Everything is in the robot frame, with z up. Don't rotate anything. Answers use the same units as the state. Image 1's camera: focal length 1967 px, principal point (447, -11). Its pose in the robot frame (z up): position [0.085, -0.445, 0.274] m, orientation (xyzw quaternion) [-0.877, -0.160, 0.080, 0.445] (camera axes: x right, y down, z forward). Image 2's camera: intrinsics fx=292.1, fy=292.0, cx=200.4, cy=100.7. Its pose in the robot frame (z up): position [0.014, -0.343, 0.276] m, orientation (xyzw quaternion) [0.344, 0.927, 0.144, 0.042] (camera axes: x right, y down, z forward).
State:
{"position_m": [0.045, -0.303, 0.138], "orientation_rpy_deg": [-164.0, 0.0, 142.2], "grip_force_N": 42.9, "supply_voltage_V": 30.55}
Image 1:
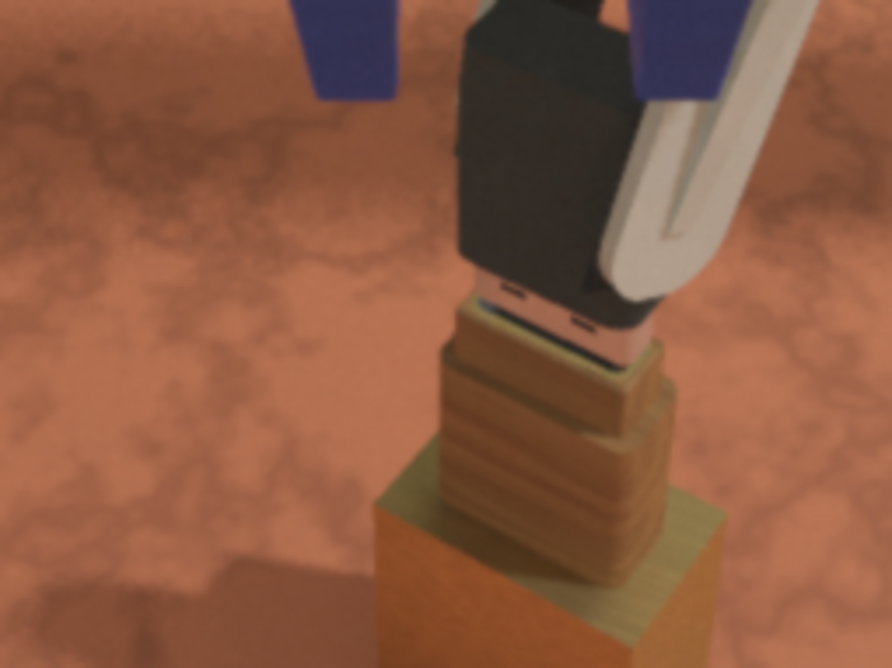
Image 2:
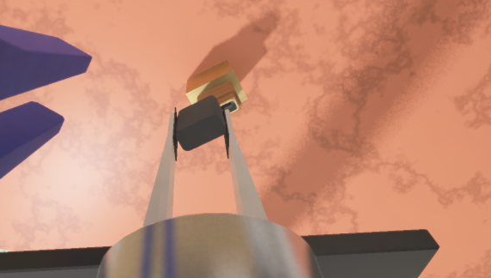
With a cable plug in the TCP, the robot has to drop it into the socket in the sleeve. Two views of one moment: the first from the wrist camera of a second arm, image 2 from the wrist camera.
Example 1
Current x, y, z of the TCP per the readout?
[0.045, -0.303, 0.138]
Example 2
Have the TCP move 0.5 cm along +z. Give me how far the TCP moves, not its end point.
[0.000, 0.000, 0.005]
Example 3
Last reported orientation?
[-164.0, 0.0, 142.2]
